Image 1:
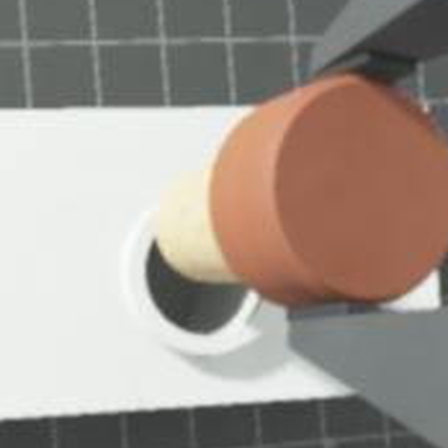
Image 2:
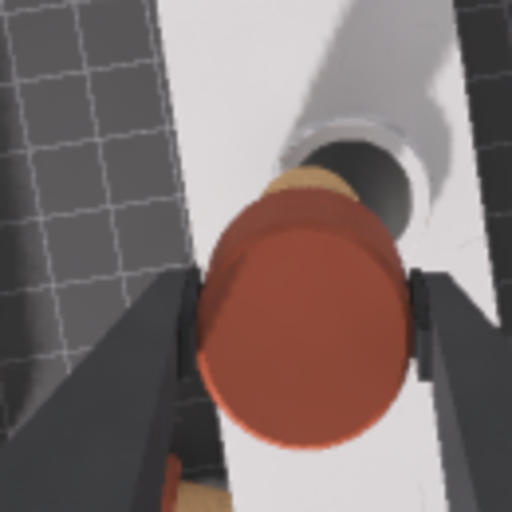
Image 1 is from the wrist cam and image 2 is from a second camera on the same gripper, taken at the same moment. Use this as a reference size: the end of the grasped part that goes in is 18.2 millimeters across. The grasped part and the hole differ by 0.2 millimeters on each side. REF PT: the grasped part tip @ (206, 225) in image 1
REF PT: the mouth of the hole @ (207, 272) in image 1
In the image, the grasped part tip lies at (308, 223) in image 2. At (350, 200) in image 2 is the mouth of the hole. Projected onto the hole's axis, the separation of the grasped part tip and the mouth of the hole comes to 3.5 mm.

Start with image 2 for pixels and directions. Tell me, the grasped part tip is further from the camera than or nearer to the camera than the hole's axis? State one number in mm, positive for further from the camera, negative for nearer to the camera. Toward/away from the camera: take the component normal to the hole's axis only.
1.4
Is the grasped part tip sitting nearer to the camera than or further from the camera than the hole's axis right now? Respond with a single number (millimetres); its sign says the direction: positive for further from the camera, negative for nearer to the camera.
1.4
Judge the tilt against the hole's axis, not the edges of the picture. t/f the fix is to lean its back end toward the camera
false
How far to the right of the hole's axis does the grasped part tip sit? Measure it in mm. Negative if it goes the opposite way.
-6.2
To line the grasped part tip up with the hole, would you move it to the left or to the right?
Right
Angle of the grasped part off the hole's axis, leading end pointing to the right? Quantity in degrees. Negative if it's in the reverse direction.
0.2
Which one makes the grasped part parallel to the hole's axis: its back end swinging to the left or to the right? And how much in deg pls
0.2° right
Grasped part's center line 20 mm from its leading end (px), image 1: (276, 210)
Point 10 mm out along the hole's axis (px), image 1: (226, 267)
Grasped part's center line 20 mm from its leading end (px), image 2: (306, 273)
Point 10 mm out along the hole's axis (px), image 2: (352, 236)
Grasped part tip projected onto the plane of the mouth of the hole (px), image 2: (308, 211)
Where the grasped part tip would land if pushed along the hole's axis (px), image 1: (200, 228)
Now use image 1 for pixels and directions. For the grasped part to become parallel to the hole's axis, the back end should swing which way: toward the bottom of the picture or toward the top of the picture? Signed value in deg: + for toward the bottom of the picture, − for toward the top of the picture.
-3.8
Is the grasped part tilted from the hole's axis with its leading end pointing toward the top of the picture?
Yes
